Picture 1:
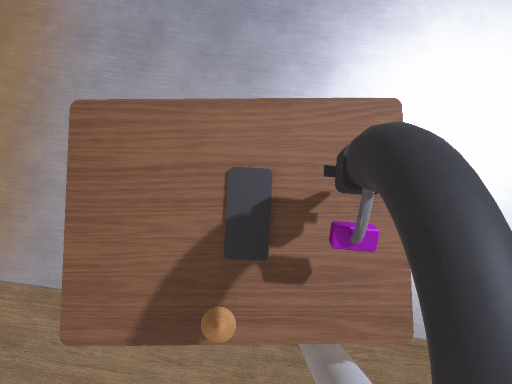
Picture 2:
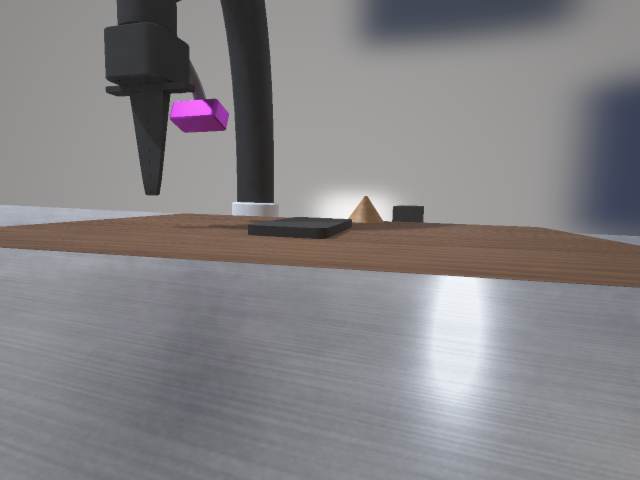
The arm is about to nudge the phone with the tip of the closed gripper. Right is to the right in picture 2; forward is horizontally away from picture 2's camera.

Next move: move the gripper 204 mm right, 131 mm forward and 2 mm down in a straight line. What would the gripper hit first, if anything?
Nothing
